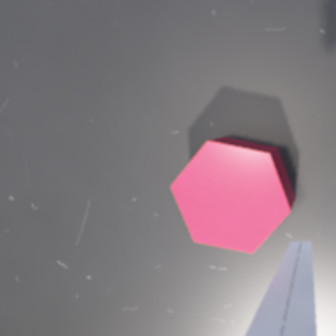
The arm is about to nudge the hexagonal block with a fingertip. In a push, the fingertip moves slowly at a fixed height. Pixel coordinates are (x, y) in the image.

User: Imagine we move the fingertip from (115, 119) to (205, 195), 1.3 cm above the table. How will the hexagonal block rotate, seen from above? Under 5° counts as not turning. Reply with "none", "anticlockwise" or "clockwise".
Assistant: anticlockwise
